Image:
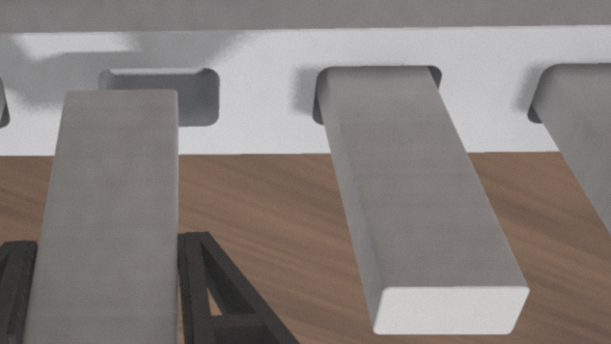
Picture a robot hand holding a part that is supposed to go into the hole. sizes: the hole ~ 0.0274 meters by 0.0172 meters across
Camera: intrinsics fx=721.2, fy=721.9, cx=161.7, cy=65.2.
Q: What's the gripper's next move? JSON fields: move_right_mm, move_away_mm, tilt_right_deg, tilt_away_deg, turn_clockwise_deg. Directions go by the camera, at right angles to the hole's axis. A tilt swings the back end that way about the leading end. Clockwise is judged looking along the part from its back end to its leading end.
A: {"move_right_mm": 7.7, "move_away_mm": 5.7, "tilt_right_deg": 0, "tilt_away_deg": -4, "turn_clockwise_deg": 0}
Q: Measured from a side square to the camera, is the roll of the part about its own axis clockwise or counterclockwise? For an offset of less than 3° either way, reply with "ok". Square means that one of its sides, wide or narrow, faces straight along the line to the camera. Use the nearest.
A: counterclockwise
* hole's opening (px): [159, 98]
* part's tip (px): [122, 111]
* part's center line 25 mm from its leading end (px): [114, 207]
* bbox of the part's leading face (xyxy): [64, 88, 178, 133]
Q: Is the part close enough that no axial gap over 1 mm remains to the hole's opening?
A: no
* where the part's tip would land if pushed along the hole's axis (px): [126, 76]
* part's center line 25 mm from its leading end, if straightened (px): [113, 200]
